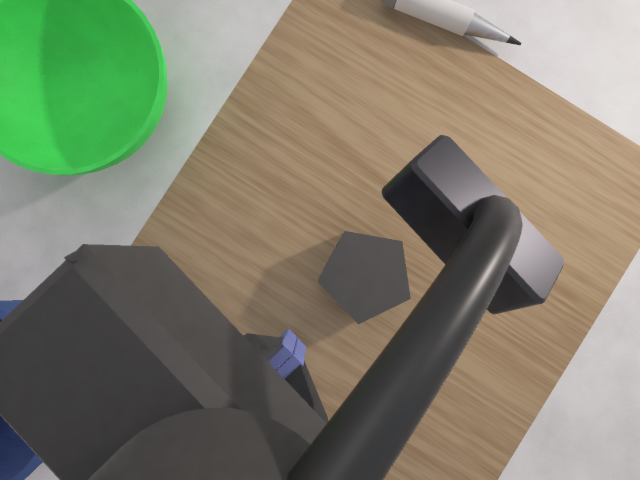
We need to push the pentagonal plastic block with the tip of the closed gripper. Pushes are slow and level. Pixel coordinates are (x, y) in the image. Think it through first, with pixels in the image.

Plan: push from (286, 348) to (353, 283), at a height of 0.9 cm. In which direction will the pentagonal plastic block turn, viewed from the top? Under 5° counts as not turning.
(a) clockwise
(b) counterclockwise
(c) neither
Center of mass: (364, 274)
The line of the push goes through the center of mass.
That leaves almost no lever to turn it.
Answer: c
